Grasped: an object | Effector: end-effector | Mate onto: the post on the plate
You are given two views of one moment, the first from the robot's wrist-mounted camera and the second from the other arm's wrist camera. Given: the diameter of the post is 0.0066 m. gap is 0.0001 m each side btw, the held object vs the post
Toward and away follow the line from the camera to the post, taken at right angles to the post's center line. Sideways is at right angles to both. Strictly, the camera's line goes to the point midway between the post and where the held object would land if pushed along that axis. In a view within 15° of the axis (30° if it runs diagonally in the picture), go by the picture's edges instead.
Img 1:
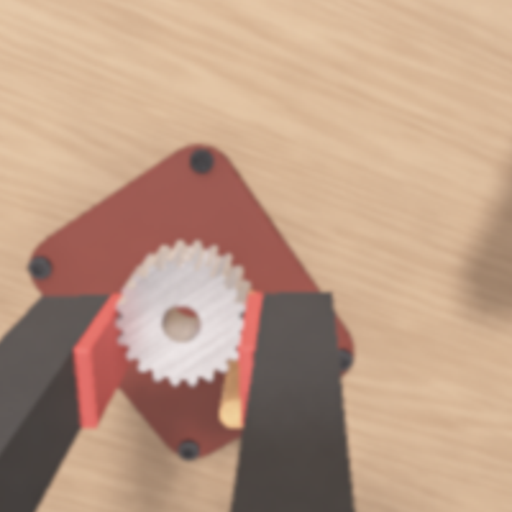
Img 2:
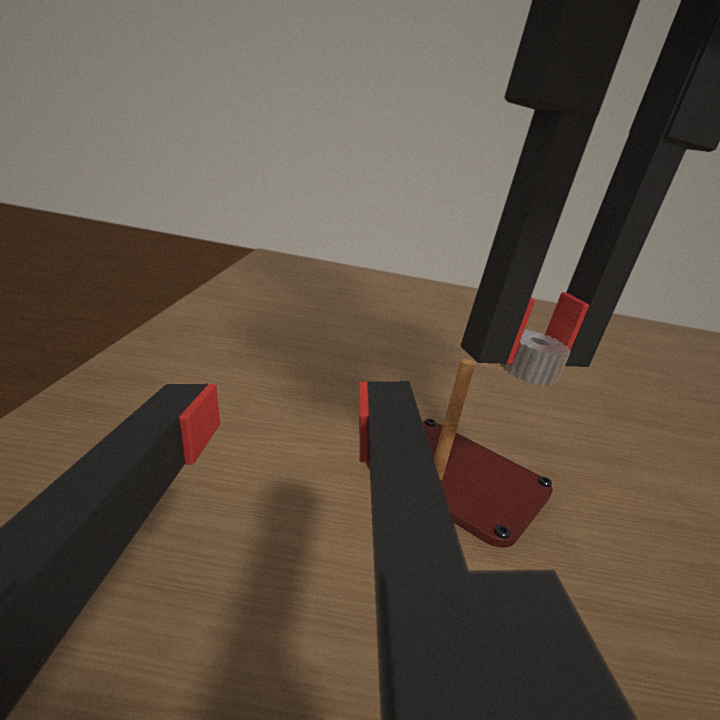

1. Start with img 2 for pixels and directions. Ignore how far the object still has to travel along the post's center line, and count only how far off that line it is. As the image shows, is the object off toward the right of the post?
Yes

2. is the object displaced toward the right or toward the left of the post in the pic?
toward the right

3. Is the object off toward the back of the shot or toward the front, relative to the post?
Toward the front

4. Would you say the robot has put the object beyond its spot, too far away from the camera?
No

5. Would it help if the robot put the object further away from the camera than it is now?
Yes

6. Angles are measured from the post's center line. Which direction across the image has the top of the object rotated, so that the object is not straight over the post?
Right

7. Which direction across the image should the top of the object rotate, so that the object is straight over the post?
Left

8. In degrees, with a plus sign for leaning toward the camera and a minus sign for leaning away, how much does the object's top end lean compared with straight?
+2°

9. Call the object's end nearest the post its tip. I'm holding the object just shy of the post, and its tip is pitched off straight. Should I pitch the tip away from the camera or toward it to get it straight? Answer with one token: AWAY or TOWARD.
TOWARD
